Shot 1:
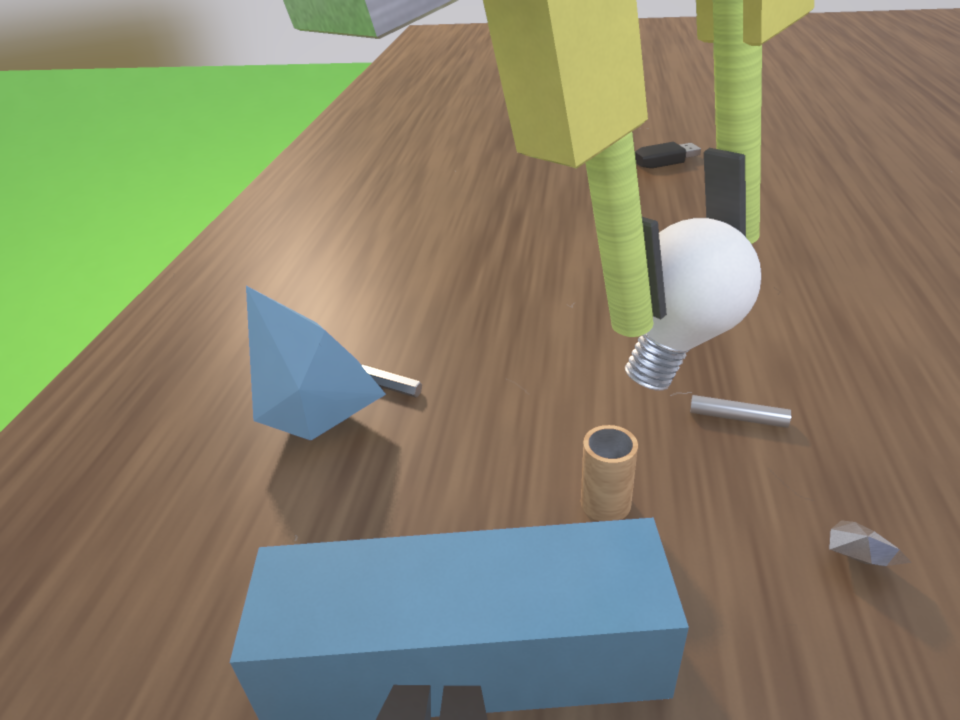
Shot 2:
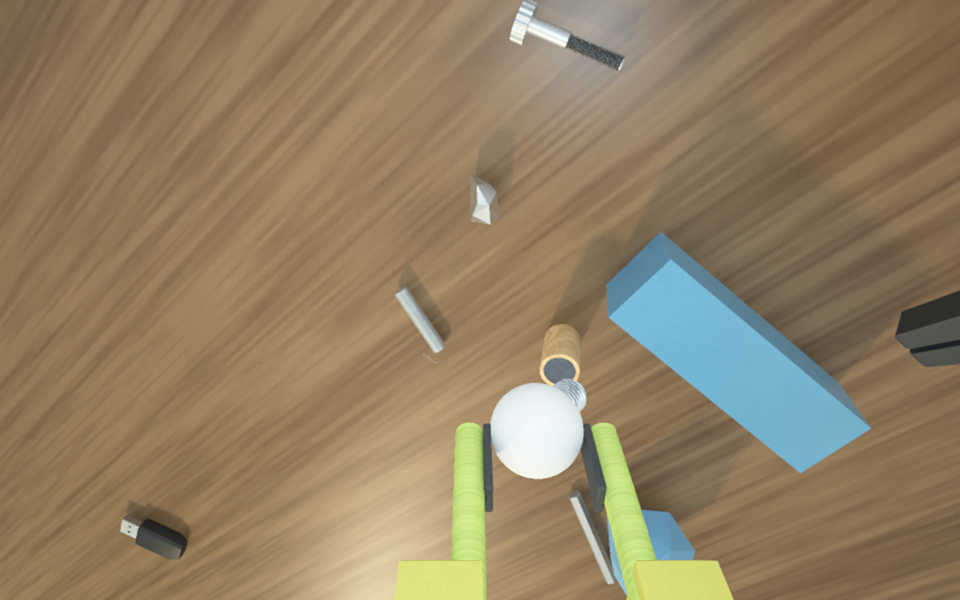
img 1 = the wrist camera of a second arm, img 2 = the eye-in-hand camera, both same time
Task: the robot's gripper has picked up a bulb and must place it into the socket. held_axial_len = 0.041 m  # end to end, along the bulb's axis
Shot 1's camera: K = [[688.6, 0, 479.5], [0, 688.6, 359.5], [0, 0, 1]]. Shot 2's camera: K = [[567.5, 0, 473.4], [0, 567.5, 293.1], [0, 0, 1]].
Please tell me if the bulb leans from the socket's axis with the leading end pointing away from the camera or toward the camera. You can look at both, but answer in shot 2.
Away
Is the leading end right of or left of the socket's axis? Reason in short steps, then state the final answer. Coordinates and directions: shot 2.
Leading end at (570, 394), socket at (559, 371)
Gap along the axis ≈ 34.4 mm
Pushed straight in, it lands at (573, 344)
Its miss has a component of 11.7 px right
Scale that way ≈ 2.58 px/mm
Offset = 11.7 / 2.58 = 4.5 mm
=> Right
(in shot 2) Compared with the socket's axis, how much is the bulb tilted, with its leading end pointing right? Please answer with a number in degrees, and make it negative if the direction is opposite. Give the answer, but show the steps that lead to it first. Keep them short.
Leading end at (570, 394)
30 mm back along its center line: (533, 433)
If it were straight, that would be at (567, 454)
The difference has a component of 35.6 px left
At about 3.51 px/mm, that's 35.6 / 3.51 = 10.1 mm
Its back end leans asin(10.1 / 30) = 20° that way, so its leading end points right
=> 20
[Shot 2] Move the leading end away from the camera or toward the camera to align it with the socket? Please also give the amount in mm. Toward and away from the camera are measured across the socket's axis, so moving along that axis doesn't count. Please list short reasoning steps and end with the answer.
Shot 2: leading end at (570, 394), socket at (559, 371)
Shot 1: leading end at (646, 377), socket at (610, 443)
Let g be the gap along the axis, d the offset away from shot 2's camera, and s the offset to the right in shot 2
s ≈ 4.5 mm
In shot 2 it looks 7.3 mm out along the axis: 0.53 g + 0.85 d - 0.02 s = 7.3
In shot 1 it looks 7.4 mm across the axis (right is positive): -0.79 d - 0.61 s = 7.4
Solving: g = 34.5 mm, d = -12.8 mm
=> 12.8 mm away
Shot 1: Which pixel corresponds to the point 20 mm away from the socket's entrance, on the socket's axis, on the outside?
(614, 390)
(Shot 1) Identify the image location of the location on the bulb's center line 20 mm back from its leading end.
(681, 308)
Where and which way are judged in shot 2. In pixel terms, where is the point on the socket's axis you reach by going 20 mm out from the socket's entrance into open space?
(556, 400)
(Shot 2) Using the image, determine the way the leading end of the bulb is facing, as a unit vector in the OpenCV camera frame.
[0.50, -0.23, 0.83]
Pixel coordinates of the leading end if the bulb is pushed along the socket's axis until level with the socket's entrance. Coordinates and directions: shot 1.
(635, 474)
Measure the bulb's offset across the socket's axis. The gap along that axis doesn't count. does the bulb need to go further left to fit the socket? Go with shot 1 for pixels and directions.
yes
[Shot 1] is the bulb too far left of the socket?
no
